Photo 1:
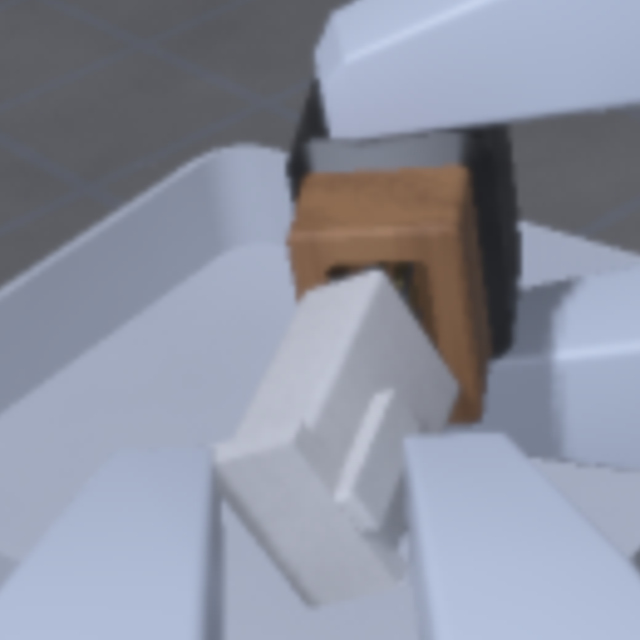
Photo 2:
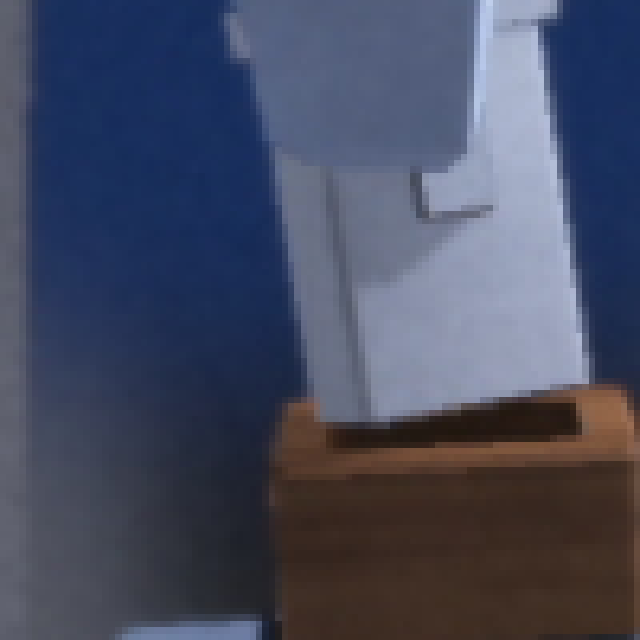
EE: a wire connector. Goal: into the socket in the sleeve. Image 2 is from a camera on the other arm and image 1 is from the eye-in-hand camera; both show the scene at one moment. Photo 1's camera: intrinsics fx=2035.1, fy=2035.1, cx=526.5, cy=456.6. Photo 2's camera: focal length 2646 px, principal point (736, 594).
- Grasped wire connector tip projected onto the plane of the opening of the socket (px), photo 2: (453, 423)
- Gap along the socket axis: 0.8 mm
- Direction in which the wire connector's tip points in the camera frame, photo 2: [0.14, 0.98, 0.16]

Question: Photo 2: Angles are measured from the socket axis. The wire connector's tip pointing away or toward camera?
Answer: toward
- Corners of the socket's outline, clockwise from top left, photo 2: (328, 411), (575, 398), (585, 438), (323, 452)
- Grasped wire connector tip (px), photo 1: (383, 340)

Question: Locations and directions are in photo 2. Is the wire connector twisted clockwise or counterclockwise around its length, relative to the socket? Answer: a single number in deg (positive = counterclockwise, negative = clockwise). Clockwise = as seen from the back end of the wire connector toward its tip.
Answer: 23
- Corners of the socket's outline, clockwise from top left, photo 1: (324, 264), (426, 259), (446, 401), (348, 405)
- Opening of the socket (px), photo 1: (386, 334)

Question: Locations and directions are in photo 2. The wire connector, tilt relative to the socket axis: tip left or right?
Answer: Right

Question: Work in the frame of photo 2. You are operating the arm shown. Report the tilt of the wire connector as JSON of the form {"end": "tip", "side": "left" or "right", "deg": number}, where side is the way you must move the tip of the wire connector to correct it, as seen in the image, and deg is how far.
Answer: {"end": "tip", "side": "left", "deg": 5}
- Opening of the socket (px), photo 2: (453, 424)

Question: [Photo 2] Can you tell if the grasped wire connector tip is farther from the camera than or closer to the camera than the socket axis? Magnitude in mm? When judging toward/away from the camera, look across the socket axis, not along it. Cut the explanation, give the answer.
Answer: Farther, 0.1 mm

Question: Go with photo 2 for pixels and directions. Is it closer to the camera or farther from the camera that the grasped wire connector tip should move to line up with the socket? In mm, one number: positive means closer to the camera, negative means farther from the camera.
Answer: 0.1

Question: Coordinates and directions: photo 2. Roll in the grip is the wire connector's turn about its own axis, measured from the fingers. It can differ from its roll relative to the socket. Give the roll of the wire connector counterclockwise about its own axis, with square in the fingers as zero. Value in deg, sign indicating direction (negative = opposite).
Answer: 31
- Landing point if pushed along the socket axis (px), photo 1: (385, 334)
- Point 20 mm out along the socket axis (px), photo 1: (349, 518)
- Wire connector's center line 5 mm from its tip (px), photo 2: (435, 295)
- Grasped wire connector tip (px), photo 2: (452, 406)
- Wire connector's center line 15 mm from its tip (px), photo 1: (316, 492)

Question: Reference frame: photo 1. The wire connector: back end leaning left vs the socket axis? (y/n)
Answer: Yes

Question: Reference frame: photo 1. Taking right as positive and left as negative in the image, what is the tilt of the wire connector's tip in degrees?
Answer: 8°
